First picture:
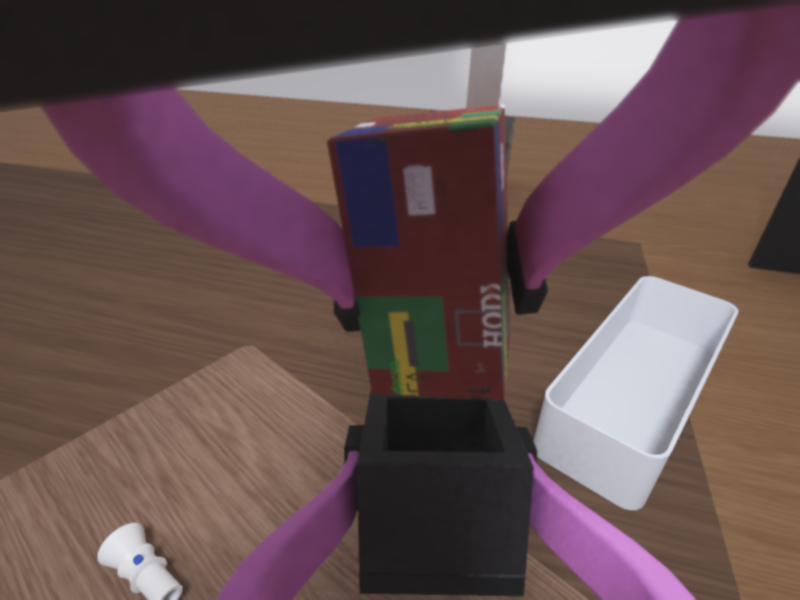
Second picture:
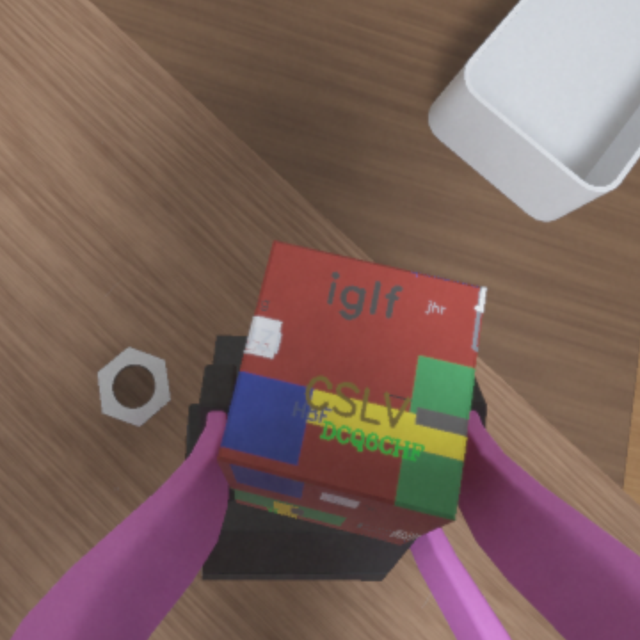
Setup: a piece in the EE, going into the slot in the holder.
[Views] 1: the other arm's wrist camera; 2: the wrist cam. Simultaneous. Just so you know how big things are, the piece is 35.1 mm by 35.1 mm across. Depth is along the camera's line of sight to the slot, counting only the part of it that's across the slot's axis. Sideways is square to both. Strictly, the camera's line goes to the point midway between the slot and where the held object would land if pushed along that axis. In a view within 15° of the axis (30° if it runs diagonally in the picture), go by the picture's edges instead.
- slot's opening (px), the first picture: (439, 422)
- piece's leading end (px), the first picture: (446, 361)
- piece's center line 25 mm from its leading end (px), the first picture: (439, 283)
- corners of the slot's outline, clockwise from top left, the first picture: (387, 397), (486, 398), (505, 452), (382, 451)
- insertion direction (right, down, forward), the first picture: [0.00, 0.97, 0.24]
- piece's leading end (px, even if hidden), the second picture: (334, 438)
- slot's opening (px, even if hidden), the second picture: (312, 428)
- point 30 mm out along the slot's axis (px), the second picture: (331, 377)
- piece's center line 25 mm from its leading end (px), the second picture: (341, 418)
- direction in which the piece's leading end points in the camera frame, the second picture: [0.00, 0.48, 0.88]
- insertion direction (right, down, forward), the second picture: [-0.12, 0.65, 0.75]
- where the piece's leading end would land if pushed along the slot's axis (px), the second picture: (317, 479)
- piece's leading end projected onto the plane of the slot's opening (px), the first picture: (444, 442)

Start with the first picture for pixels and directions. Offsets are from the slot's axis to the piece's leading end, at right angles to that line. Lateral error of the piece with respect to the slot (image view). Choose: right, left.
Right

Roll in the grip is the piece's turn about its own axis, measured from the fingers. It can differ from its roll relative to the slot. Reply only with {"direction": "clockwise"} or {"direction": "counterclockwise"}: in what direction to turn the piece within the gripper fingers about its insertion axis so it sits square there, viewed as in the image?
{"direction": "counterclockwise"}

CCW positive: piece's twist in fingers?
-14°

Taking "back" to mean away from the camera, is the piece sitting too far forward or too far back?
too far forward

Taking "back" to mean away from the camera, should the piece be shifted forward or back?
back

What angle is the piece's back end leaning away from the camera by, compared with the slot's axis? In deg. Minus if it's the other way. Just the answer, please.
-13

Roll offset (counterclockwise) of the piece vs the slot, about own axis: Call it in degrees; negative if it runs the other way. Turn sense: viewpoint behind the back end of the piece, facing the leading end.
-14

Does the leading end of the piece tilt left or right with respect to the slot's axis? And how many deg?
6 deg right

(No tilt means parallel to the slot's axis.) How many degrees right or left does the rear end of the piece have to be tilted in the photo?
6° right.

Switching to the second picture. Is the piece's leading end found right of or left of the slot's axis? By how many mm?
5.8 mm right

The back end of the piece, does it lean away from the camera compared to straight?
No

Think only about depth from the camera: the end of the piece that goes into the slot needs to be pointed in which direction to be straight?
Toward the camera
